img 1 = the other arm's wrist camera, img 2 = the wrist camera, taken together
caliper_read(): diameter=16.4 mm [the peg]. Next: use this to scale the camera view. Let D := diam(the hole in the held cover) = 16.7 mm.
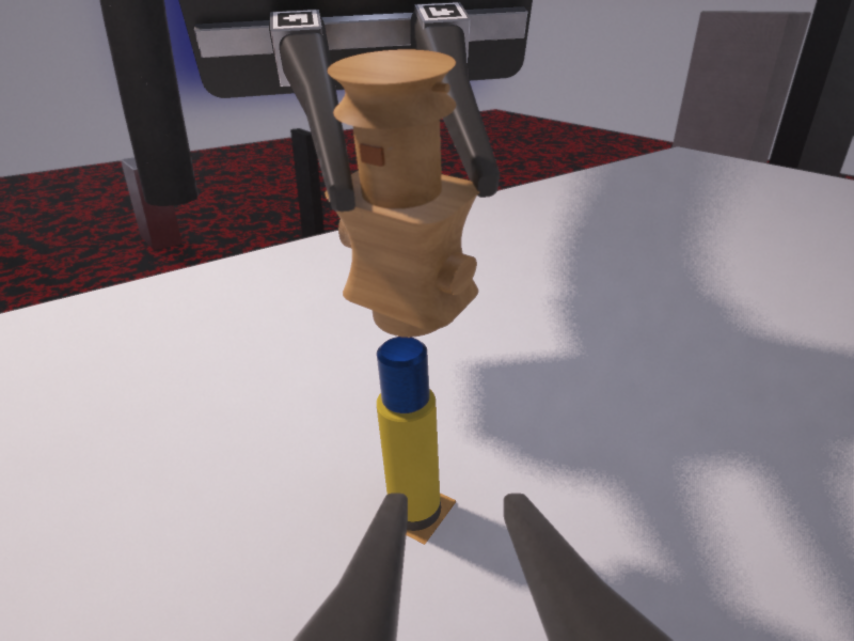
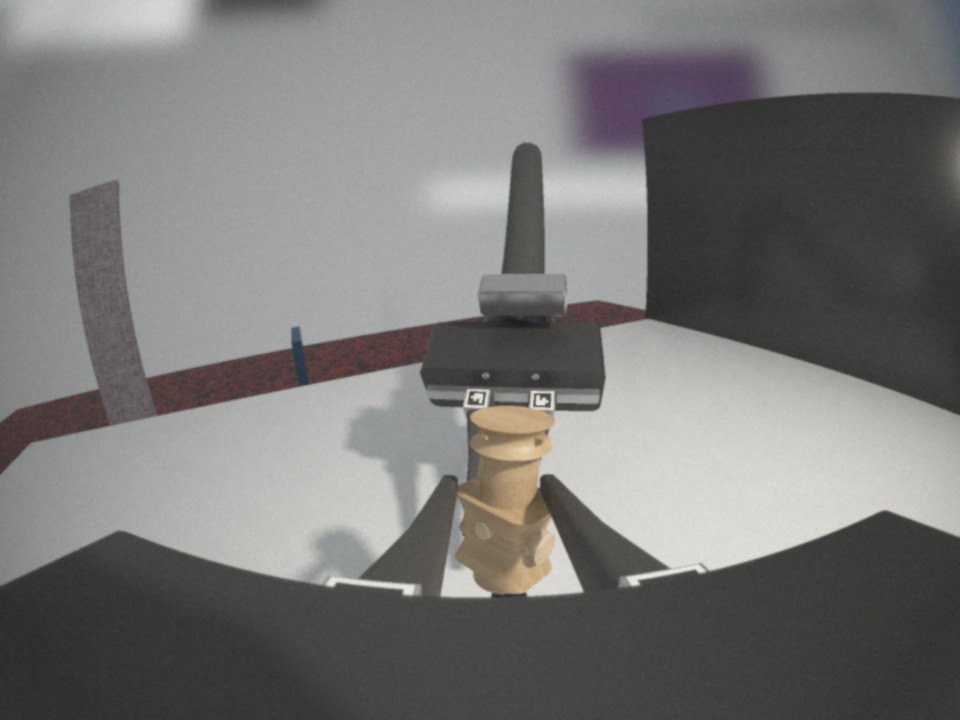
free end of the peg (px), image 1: (401,348)
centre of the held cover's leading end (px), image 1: (411,312)
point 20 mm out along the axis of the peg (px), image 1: (397,294)
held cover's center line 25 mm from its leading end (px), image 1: (406,241)
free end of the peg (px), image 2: (509,594)
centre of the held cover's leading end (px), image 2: (501,575)
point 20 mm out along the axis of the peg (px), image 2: (512,564)
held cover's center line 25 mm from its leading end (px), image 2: (505,529)
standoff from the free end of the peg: 1.29 cm
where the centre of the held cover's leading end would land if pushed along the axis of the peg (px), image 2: (500,594)
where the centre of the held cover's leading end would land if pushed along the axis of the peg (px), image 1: (414,346)
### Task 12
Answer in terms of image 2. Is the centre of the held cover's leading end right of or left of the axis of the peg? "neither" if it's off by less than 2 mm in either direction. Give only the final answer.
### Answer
left
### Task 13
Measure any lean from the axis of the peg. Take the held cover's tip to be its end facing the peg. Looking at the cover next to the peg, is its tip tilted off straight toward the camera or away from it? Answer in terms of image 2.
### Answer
Its tip is tilted off toward the camera.
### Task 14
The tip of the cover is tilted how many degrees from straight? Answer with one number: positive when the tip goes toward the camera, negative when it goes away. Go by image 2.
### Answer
+4°
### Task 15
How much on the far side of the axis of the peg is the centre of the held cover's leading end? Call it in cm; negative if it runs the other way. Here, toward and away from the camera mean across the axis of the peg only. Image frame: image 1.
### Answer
0.03
